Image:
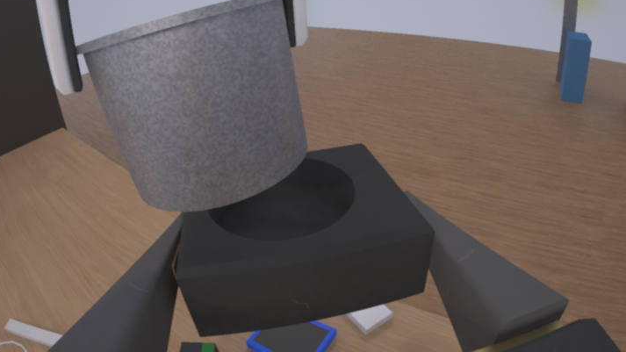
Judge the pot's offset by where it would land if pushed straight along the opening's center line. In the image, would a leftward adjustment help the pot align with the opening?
No

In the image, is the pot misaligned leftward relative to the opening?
Yes

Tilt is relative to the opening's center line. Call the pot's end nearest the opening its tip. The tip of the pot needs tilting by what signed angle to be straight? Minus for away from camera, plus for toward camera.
-3°

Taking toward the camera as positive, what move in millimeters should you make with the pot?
-15.5 mm

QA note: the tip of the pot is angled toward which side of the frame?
Right
